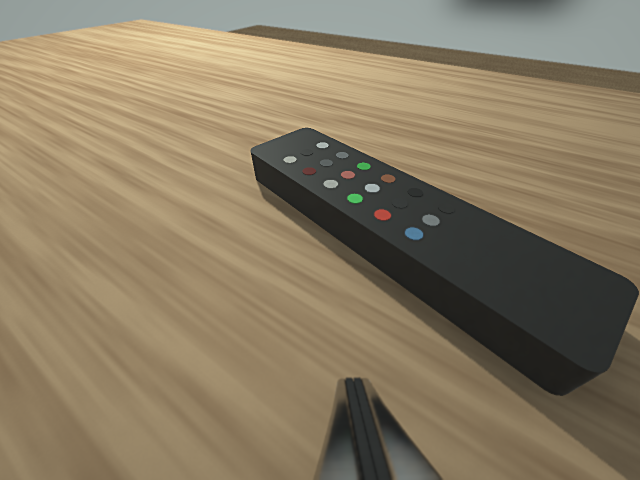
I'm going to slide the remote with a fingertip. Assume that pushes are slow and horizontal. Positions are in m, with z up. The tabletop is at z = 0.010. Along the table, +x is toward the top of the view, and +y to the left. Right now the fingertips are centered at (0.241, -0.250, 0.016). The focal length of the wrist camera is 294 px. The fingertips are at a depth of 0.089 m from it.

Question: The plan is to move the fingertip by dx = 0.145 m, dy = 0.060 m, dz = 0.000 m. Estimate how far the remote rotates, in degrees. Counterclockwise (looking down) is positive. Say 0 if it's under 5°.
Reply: 0

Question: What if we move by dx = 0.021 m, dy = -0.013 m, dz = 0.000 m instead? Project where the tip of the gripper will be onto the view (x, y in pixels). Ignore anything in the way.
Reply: (385, 320)
